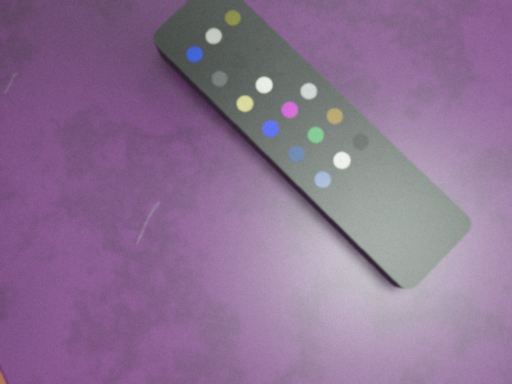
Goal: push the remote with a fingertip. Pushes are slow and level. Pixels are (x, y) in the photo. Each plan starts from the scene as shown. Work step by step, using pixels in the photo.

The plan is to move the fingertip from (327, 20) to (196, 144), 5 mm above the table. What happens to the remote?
Center of mass: (307, 133)
Looking along the push, its line passes 32 mm right of the center of mass.
Pushing on the right turns it counterclockwise.
Answer: It slides, and turns counterclockwise by about 40° (seen from above).

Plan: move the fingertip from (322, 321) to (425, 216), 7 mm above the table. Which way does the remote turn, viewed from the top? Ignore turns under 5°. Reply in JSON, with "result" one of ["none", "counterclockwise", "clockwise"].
Center of mass: (307, 133)
Looking along the push, its line passes 64 mm right of the center of mass.
Pushing on the right turns it counterclockwise.
Answer: {"result": "counterclockwise"}

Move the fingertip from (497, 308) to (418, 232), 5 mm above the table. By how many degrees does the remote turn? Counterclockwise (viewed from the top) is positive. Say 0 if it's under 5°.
Center of mass: (307, 133)
Looking along the push, its line passes 3 mm right of the center of mass.
That leaves almost no lever to turn it.
Answer: 0

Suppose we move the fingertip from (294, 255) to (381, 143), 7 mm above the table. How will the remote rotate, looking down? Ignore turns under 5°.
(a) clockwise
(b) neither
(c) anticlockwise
Center of mass: (307, 133)
Looking along the push, its line passes 29 mm right of the center of mass.
Pushing on the right turns it counterclockwise.
Answer: c

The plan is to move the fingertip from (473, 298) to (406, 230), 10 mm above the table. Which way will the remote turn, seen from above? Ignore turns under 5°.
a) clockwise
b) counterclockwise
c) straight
Center of mass: (307, 133)
The line of the push goes through the center of mass.
That leaves almost no lever to turn it.
Answer: c

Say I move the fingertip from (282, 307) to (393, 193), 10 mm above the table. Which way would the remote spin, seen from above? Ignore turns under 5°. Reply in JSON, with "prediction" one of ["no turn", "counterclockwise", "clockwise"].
Center of mass: (307, 133)
Looking along the push, its line passes 47 mm right of the center of mass.
Pushing on the right turns it counterclockwise.
Answer: {"prediction": "counterclockwise"}
